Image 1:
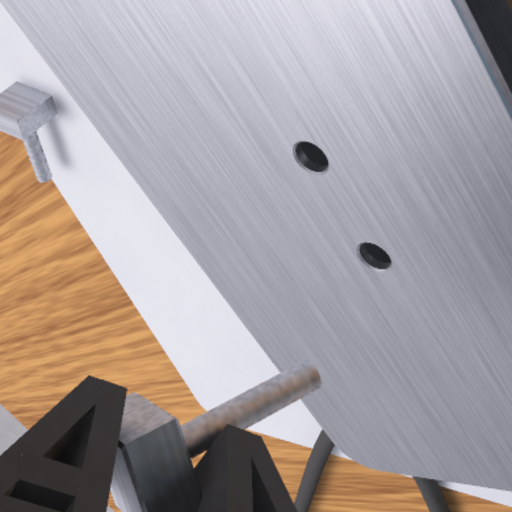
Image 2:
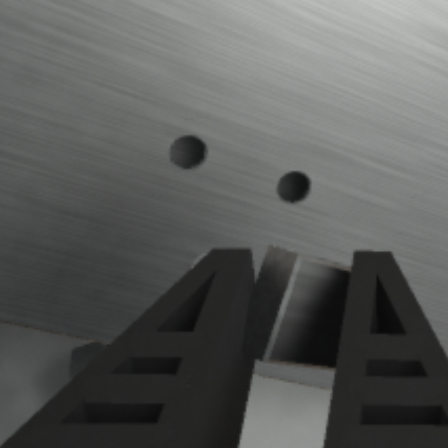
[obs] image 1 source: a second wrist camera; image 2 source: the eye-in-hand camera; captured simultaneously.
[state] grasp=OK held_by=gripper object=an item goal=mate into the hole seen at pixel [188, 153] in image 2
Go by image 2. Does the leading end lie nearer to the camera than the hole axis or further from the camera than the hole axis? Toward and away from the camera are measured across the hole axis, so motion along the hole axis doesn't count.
further

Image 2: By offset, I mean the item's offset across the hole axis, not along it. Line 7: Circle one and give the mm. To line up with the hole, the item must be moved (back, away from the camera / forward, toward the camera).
Forward, toward the camera, 10.7 mm

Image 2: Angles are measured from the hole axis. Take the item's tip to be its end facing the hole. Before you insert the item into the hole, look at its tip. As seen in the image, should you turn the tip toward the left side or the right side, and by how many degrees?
The right side, 25 degrees
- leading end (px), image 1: (311, 374)
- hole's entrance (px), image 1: (374, 257)
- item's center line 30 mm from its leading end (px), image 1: (122, 476)
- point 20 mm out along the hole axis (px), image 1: (317, 338)
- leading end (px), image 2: (204, 267)
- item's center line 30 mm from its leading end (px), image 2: (319, 314)
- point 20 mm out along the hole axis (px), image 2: (197, 181)
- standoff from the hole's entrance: 31.3 mm
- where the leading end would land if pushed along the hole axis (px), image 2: (188, 208)
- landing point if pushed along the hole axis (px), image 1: (406, 234)
